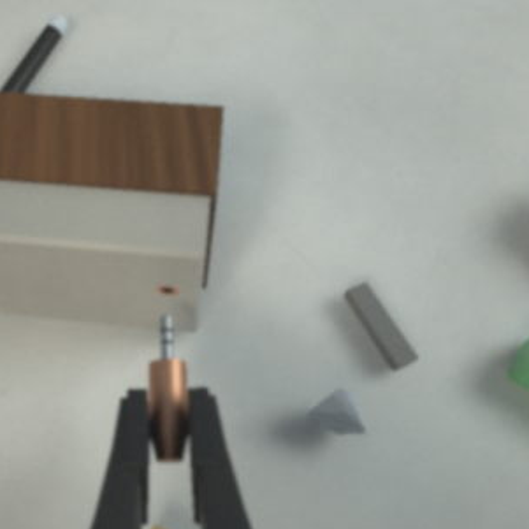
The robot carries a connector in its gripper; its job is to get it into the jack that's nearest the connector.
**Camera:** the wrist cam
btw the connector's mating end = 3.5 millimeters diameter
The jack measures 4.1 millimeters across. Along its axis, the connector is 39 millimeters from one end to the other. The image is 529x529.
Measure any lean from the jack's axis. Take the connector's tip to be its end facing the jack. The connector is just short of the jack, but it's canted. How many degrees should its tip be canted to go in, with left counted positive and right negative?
-7°
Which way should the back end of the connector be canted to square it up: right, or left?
It should be canted left.
